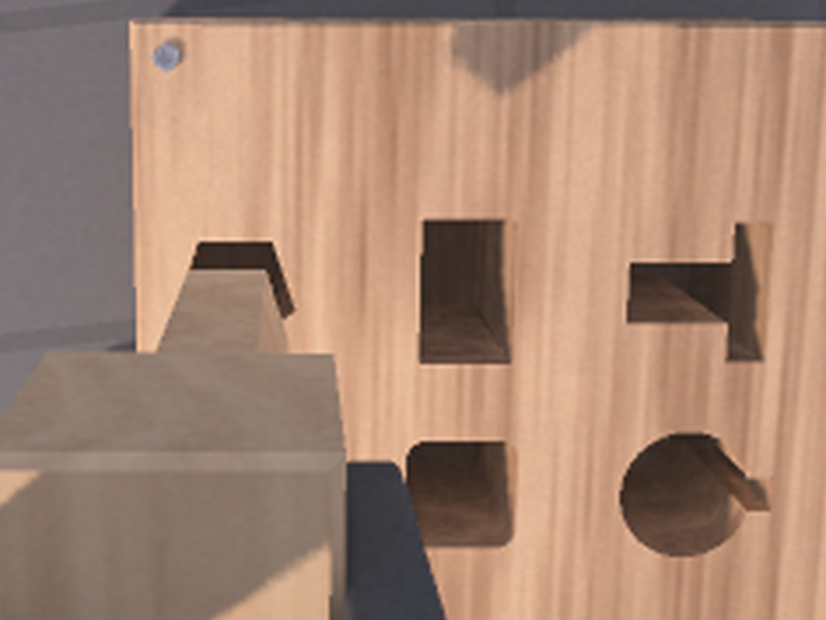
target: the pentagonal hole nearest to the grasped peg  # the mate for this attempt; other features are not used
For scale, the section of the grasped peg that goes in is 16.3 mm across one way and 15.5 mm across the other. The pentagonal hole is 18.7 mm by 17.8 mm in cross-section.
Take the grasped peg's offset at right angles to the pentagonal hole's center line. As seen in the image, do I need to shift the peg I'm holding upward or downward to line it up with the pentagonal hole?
downward

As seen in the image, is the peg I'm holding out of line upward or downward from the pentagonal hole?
upward

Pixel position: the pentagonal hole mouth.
x=235, y=292

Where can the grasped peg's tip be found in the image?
x=227, y=321

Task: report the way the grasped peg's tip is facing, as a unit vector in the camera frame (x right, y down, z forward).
[-0.01, -0.23, 0.97]

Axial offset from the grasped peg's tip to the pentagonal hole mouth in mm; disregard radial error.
Can't tell exactly from nearly end-on: roughly 16 to 41 mm. A side view would help.

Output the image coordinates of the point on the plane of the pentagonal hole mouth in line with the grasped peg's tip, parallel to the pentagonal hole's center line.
x=237, y=274
